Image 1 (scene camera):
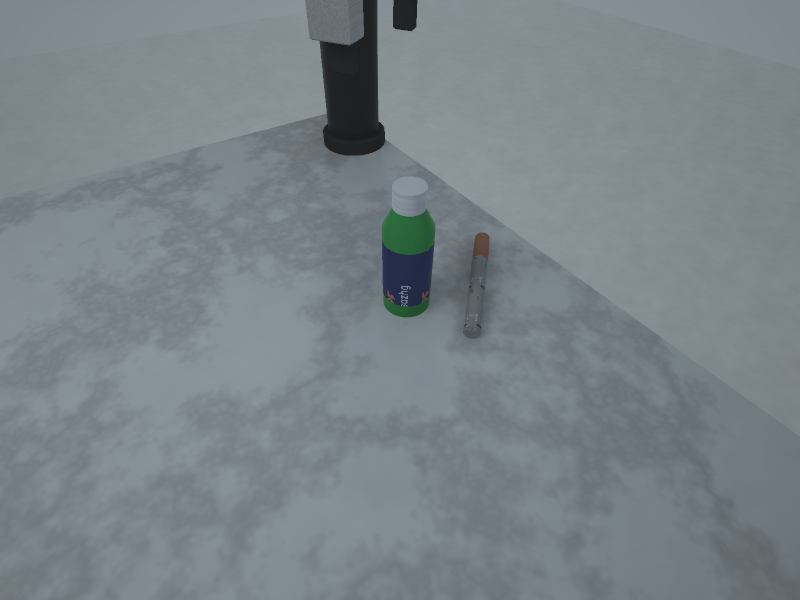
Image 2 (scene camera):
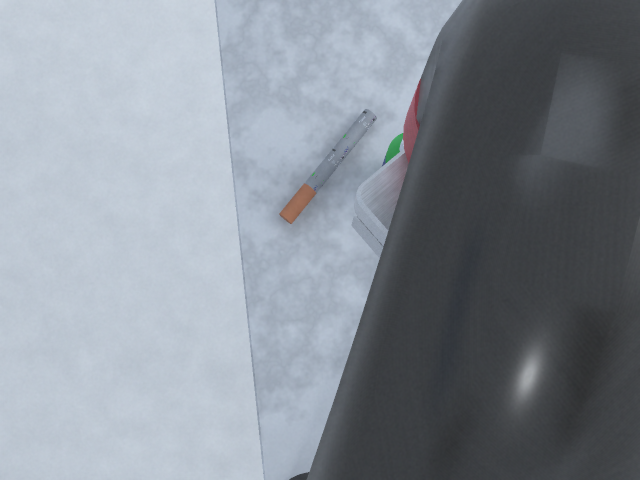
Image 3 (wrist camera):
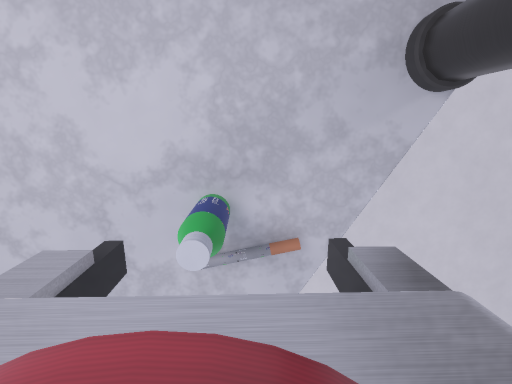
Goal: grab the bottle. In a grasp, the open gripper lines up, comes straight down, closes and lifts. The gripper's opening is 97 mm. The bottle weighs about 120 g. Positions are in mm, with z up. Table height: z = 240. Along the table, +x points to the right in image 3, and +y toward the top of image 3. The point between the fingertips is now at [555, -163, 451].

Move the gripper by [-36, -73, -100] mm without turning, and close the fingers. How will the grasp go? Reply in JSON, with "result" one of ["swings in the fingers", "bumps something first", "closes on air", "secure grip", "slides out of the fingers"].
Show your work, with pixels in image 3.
Open fingertips: [145, 278] and [251, 276]
Their height above the table: 111 mm
Way in: clear.
Between the pads: nothing. They close 8 mm to the side of it.
Answer: {"result": "closes on air"}

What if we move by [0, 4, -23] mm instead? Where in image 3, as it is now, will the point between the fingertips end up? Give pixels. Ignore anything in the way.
[230, 228]

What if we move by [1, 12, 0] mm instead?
[229, 230]

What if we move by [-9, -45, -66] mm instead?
[224, 268]
